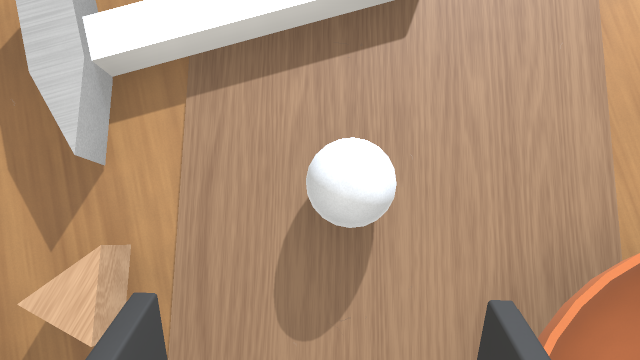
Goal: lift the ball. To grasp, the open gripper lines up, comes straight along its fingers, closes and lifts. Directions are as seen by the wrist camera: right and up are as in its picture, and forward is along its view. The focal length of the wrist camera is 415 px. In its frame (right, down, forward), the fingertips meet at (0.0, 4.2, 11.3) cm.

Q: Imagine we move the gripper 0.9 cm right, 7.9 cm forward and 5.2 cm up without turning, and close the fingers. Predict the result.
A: It's held firmly, and lifts cleanly.

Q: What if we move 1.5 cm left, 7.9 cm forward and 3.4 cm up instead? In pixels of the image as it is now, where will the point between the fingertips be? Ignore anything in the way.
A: (287, 196)

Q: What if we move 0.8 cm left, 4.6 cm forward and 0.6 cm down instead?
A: (300, 304)
